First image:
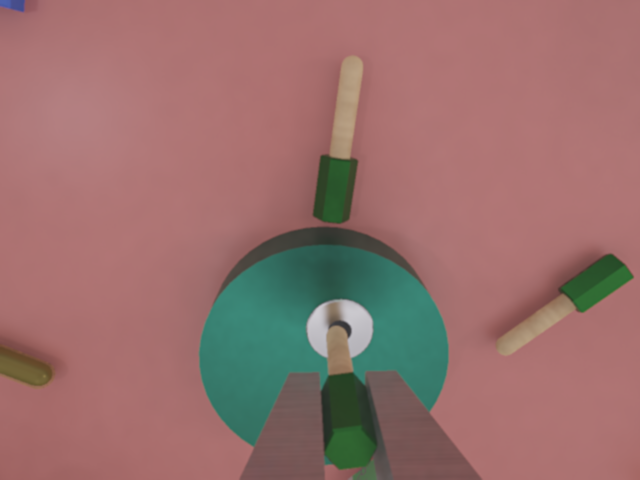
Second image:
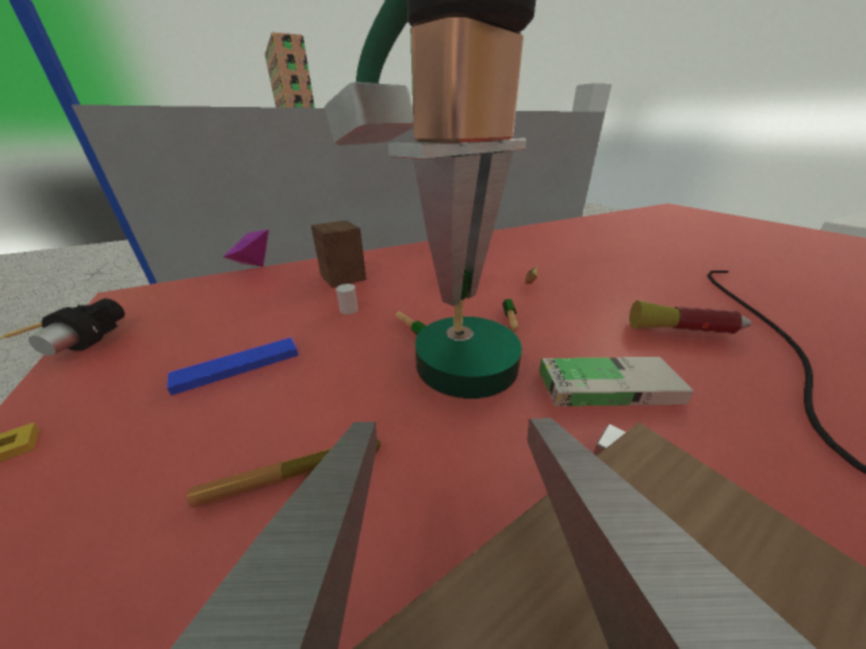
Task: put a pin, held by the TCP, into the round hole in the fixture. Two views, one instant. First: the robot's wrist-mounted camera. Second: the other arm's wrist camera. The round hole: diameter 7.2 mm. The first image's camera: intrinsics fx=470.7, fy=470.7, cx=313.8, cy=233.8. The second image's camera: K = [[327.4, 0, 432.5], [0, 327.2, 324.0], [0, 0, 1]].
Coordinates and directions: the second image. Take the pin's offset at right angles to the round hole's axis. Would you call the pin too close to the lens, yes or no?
Yes
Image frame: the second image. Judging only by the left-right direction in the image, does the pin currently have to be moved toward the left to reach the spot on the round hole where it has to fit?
No
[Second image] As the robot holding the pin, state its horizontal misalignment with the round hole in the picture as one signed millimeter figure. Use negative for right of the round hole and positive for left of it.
+1.3 mm
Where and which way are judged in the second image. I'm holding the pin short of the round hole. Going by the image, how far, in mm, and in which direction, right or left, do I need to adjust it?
1.3 mm, right
